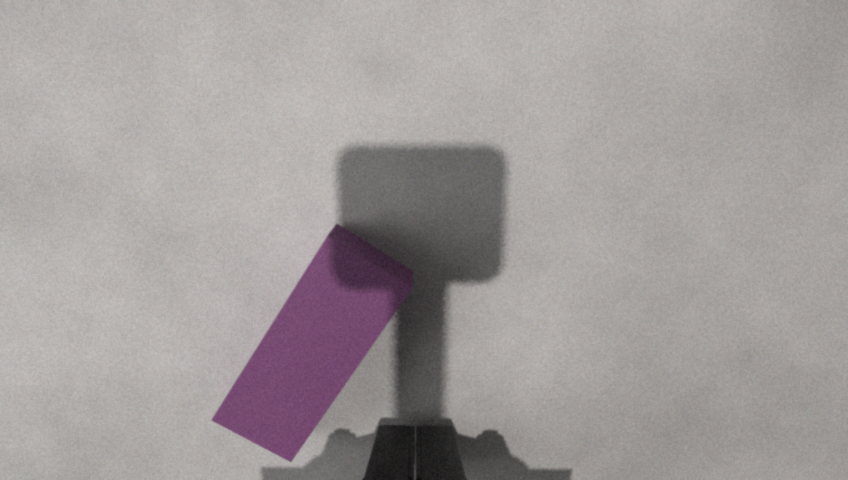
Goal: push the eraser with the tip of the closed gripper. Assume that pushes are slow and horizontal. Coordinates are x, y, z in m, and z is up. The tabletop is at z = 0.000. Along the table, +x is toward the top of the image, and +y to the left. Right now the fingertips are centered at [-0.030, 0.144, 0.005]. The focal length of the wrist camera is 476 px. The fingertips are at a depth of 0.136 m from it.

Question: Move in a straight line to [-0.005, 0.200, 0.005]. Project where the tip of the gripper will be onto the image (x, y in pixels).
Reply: [205, 375]

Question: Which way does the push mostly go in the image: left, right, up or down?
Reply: left

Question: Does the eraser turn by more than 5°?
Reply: Yes.

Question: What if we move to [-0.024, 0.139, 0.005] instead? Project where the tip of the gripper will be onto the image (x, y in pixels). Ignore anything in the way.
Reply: [432, 432]

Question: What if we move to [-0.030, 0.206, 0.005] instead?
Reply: [197, 452]
